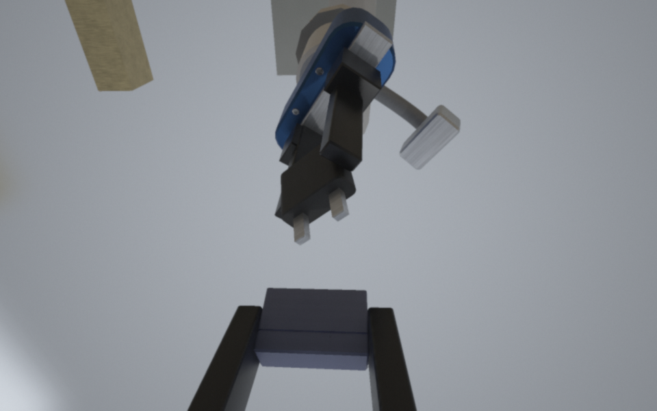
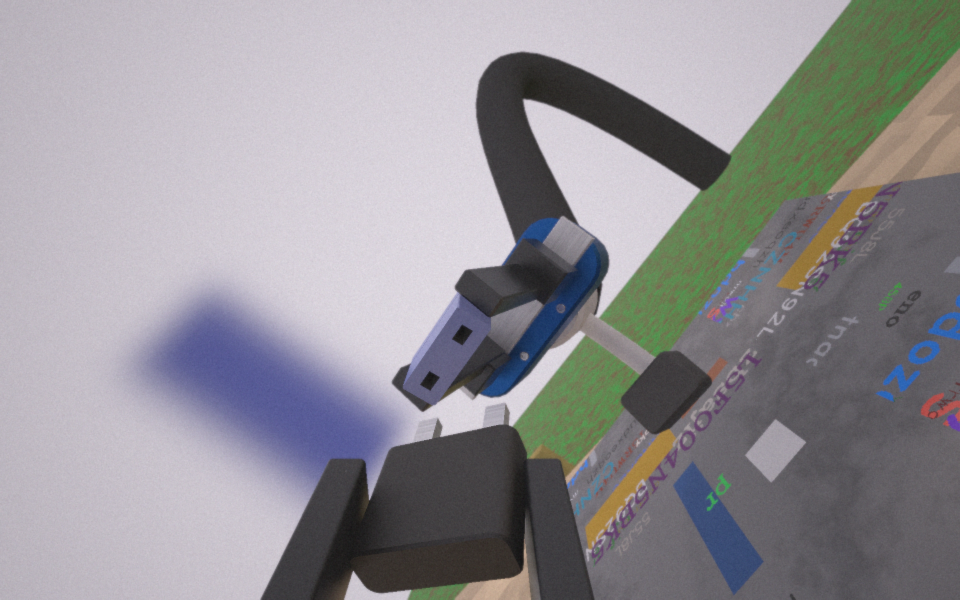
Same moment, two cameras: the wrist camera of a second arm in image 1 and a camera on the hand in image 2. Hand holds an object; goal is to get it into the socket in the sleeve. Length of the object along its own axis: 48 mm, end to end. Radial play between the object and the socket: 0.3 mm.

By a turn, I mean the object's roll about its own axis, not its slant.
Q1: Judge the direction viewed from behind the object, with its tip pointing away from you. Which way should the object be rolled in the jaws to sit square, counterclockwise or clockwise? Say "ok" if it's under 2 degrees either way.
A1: Clockwise
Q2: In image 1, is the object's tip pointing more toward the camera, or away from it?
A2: Toward
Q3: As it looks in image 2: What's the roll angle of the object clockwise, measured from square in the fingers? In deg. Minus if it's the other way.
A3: -20
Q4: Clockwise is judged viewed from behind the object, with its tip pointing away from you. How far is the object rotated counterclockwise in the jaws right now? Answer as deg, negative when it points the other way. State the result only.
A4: 20
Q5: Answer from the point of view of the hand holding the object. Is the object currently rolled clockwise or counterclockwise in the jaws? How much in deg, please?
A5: 20 degrees counterclockwise
